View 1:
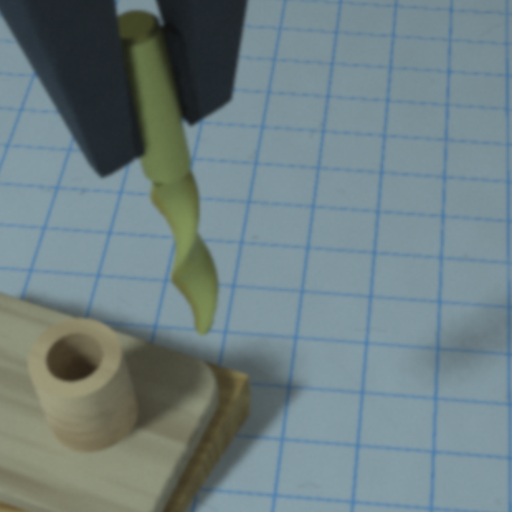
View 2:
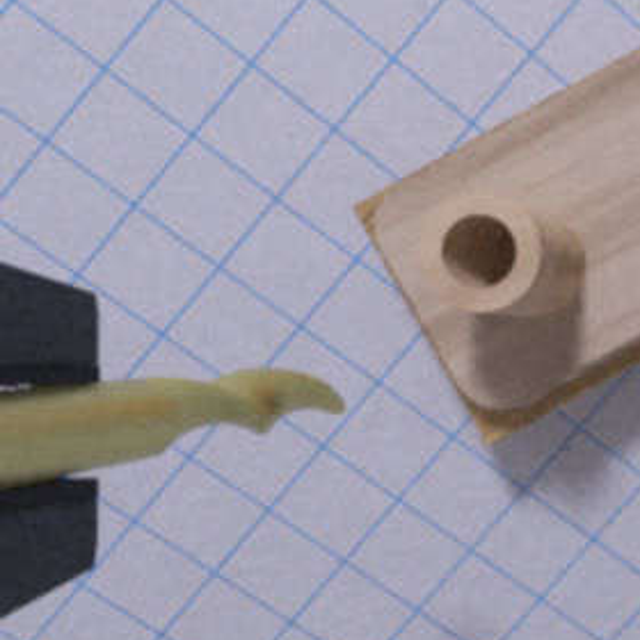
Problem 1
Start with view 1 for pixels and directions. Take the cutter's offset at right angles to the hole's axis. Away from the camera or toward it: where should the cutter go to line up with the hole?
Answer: Away from it

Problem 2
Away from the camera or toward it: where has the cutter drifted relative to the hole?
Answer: Toward it

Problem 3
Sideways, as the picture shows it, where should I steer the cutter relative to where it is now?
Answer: Further left

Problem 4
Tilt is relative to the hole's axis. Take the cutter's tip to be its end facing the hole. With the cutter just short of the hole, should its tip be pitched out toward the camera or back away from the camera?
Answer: Back away from the camera

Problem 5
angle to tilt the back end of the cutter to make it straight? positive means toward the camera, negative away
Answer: +6°

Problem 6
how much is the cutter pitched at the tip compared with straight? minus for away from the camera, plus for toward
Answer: +6°
